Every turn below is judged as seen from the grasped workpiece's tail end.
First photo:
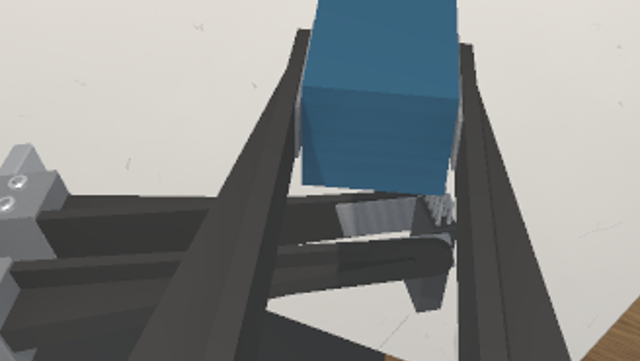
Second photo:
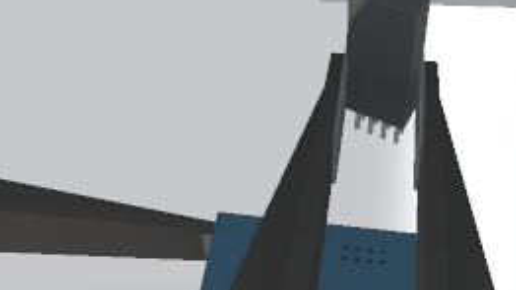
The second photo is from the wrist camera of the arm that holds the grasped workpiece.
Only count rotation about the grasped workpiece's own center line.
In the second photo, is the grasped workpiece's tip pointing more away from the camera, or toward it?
Away
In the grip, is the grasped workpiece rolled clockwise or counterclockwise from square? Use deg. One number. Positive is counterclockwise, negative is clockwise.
-20
